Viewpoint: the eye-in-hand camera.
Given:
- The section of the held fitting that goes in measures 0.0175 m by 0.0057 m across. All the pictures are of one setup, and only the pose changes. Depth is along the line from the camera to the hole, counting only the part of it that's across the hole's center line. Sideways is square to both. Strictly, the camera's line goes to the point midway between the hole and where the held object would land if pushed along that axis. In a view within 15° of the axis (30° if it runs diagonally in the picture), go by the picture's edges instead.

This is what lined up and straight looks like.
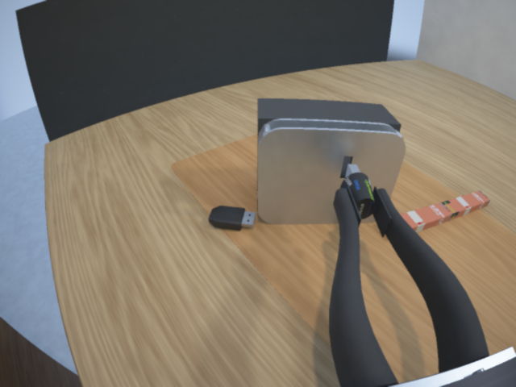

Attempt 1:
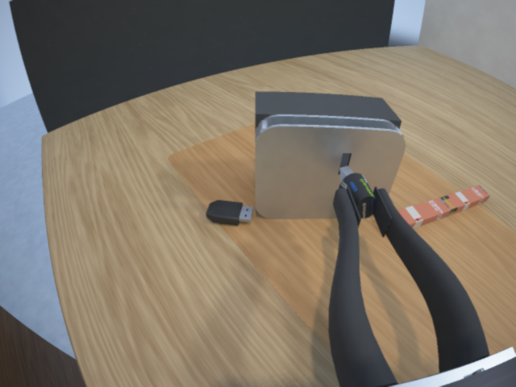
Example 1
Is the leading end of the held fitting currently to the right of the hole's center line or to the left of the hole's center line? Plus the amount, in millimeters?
left, 3.4 mm
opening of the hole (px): (344, 164)
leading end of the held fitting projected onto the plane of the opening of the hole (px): (341, 169)
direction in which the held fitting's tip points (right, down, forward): [-0.15, -0.55, 0.82]

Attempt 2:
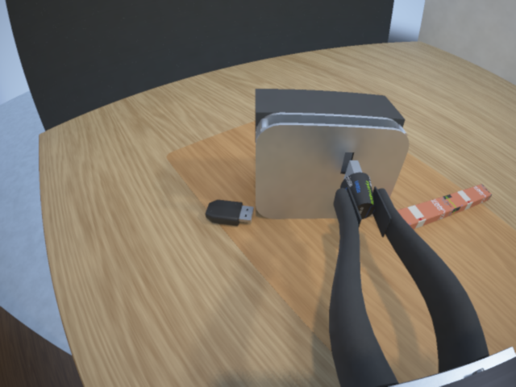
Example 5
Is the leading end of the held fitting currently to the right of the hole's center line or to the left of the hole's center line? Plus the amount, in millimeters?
right, 0.6 mm
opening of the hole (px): (347, 163)
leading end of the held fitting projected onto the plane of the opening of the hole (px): (348, 164)
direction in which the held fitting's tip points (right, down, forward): [-0.01, -0.76, 0.65]

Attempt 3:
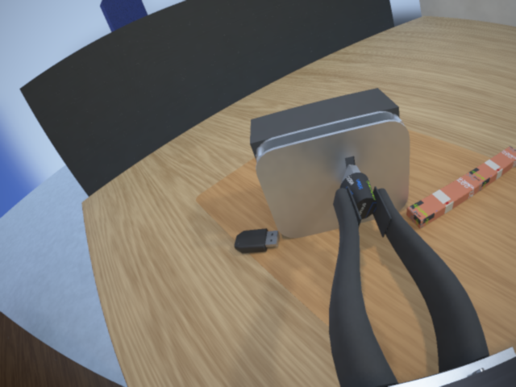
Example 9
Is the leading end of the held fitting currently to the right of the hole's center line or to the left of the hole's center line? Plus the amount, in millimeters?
left, 3.7 mm
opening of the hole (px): (351, 168)
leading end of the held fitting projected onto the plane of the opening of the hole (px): (347, 174)
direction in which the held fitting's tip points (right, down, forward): [-0.04, -0.61, 0.79]

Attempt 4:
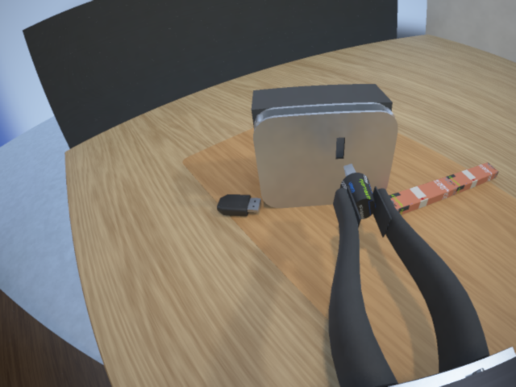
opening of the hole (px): (340, 148)
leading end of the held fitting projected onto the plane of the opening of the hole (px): (342, 156)
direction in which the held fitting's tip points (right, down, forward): [0.00, -0.63, 0.78]

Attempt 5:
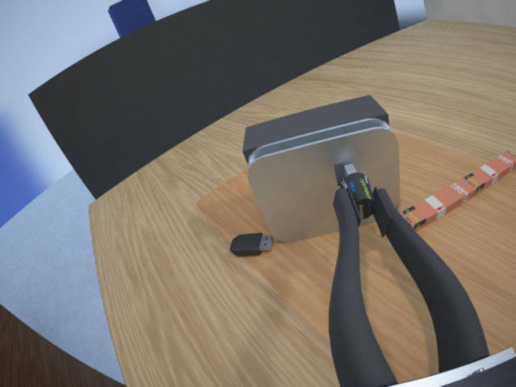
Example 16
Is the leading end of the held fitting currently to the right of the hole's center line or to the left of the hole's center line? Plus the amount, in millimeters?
right, 5.9 mm
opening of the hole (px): (340, 174)
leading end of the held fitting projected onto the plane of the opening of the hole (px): (348, 172)
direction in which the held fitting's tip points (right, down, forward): [0.00, -0.63, 0.78]

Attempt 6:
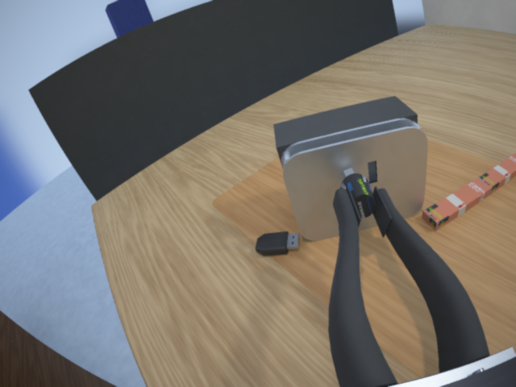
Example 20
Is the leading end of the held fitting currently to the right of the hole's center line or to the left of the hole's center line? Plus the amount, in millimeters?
left, 15.9 mm
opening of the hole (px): (372, 172)
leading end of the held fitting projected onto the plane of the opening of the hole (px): (349, 177)
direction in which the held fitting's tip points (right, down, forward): [0.06, -0.49, 0.87]

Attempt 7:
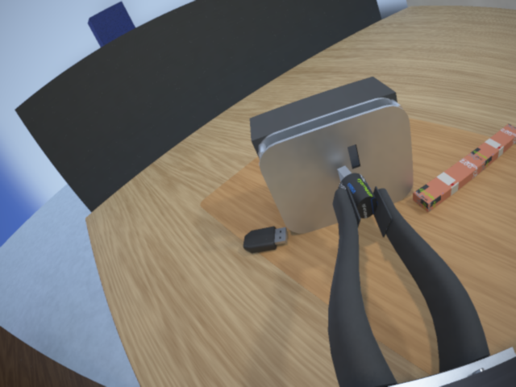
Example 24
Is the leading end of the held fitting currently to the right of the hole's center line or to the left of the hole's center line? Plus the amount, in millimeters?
left, 12.9 mm
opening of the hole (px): (354, 157)
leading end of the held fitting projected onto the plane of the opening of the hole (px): (341, 174)
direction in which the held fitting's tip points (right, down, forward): [-0.17, -0.55, 0.81]
